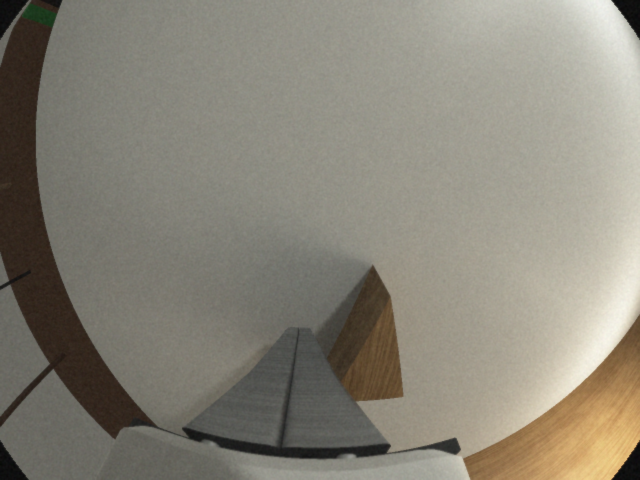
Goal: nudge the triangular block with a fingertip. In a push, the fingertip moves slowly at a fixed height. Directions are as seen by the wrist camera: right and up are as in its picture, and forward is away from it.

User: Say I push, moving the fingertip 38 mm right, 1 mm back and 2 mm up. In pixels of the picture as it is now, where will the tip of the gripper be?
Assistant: (369, 325)

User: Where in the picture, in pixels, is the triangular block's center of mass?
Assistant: (368, 352)

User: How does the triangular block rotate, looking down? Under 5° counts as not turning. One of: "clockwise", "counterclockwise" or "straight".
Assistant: clockwise
